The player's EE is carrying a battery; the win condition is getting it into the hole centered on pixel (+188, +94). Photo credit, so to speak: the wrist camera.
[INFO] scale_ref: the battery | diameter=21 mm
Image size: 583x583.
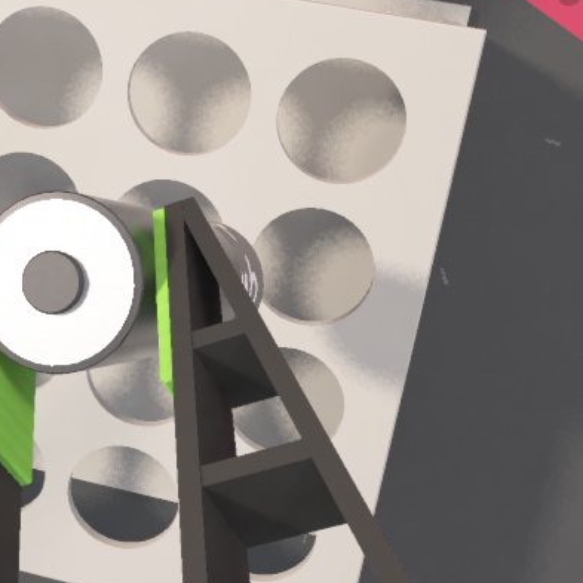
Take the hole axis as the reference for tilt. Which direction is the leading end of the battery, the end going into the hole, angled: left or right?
right
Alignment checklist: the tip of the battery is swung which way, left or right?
right
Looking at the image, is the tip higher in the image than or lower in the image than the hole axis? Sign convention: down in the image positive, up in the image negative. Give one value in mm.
25.6
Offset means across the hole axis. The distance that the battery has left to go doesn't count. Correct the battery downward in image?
No
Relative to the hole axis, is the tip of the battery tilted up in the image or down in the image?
down
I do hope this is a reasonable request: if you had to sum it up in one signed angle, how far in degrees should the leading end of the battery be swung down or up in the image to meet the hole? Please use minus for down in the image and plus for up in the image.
+17°
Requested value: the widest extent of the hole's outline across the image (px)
125 px
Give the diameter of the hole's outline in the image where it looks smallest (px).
123 px
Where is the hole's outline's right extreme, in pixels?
(251,96)
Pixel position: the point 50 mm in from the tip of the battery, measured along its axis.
(108,282)
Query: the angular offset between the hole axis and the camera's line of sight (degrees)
12°
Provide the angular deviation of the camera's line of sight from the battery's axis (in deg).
14°
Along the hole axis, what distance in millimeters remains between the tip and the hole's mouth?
Hard to tell when looking along the axis: roughly 18 to 43 mm. A look from the side would settle it.
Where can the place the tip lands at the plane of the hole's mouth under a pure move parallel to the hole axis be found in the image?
(227,228)
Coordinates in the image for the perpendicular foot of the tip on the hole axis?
(155,129)
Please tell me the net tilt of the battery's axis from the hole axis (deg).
18°
